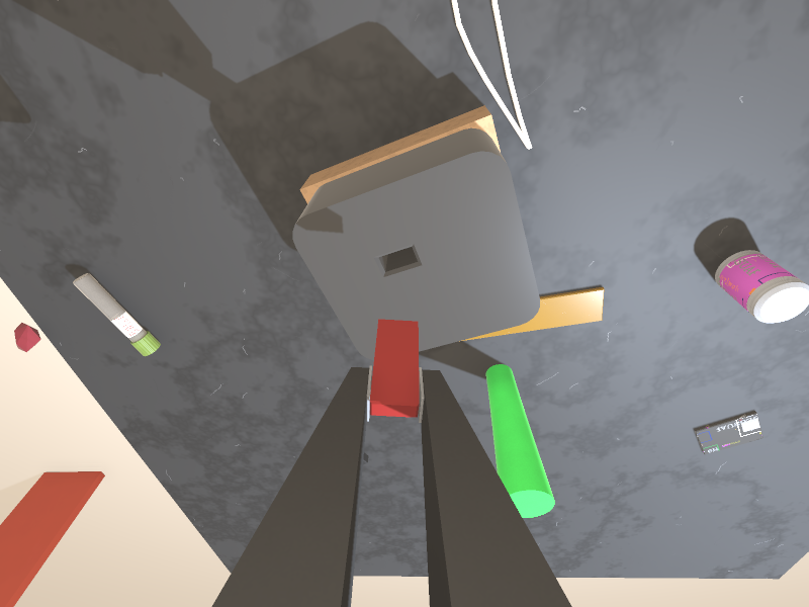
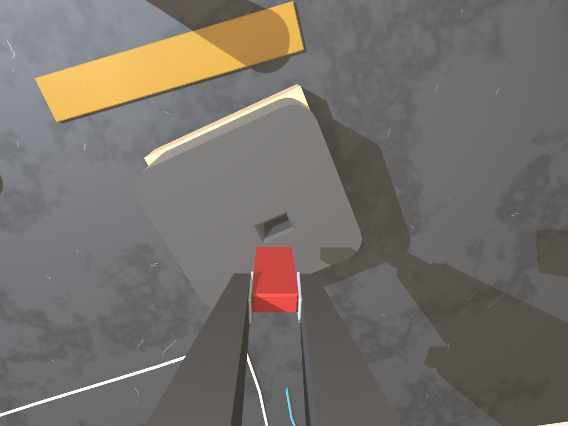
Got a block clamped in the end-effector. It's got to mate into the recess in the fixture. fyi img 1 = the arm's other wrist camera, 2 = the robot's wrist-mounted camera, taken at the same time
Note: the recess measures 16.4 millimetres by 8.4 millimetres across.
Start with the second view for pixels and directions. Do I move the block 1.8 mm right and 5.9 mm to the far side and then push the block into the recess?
Not yet. Tilt the block's back end 3° to the far side, pivoting on its tip. Twist it 25° counterclockwise, as seen from its back end. Then make that move, and slide it straight in.
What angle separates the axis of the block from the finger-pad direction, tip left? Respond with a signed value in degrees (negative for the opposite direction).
1
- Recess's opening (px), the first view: (398, 261)
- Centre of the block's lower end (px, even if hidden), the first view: (398, 325)
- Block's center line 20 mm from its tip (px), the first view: (396, 364)
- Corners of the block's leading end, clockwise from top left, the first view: (380, 319), (416, 321), (415, 332), (380, 330)
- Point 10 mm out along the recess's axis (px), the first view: (396, 272)
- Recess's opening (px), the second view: (275, 227)
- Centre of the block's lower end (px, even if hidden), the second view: (273, 253)
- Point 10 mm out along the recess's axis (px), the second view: (276, 235)
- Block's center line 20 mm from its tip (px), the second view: (274, 276)
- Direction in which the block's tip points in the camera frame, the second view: [-0.04, -0.32, 0.95]
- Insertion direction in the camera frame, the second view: [-0.06, -0.37, 0.93]
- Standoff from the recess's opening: 40.2 mm
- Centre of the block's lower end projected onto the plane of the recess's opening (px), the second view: (271, 217)
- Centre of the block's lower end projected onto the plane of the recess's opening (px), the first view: (402, 272)
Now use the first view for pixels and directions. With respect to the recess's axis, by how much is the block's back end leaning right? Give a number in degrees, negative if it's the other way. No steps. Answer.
1
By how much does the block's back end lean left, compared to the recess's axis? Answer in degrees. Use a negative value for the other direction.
-1
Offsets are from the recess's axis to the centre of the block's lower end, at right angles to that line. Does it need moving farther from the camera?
No.
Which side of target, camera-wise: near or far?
Far.
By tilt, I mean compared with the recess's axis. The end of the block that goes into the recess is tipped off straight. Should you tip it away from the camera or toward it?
away
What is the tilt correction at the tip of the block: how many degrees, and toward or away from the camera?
3° away from the camera
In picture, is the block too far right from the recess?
Yes
